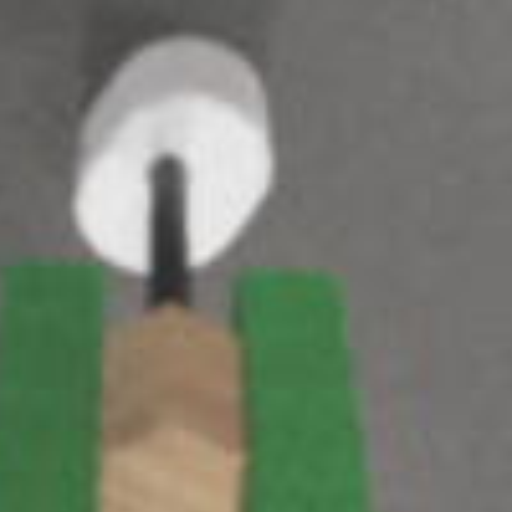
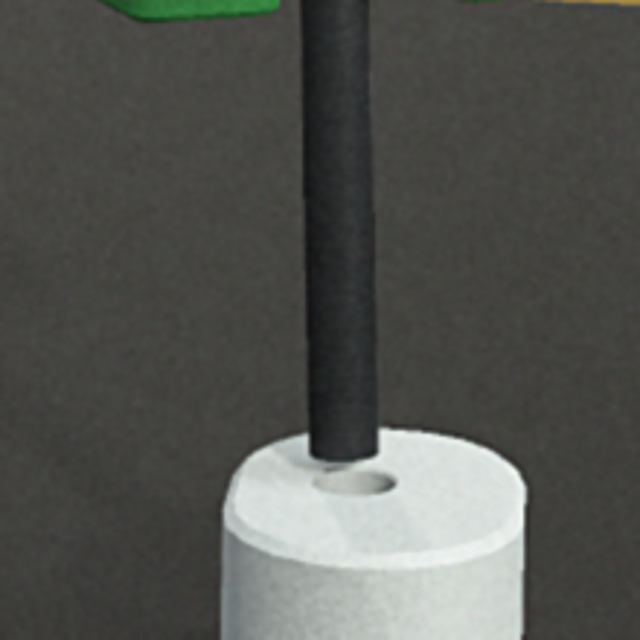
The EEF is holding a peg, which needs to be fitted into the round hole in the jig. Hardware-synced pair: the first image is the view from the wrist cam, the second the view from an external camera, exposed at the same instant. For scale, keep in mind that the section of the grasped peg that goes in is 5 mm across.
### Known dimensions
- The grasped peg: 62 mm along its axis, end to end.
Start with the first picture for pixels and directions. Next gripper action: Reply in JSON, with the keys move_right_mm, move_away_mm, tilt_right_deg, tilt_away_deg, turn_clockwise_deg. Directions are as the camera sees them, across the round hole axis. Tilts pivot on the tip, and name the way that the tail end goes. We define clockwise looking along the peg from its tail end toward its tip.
{"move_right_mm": -0.1, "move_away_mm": 1.7, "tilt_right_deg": 0, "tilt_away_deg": 4, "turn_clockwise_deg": 0}
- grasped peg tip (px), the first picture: [168, 171]
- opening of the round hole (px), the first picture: [167, 176]
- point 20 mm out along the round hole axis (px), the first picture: [169, 270]
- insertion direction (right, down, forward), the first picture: [0.03, -0.60, 0.80]
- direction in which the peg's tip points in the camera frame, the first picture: [0.03, -0.54, 0.84]
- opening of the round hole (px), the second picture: [354, 480]
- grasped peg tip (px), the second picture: [343, 453]
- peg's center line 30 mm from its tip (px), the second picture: [335, 26]
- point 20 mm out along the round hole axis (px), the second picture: [359, 198]
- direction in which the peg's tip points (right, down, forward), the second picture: [0.02, 1.00, -0.01]
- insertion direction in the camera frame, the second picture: [-0.02, 1.00, 0.06]
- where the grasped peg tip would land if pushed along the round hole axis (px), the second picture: [343, 473]
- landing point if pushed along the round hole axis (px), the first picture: [168, 164]
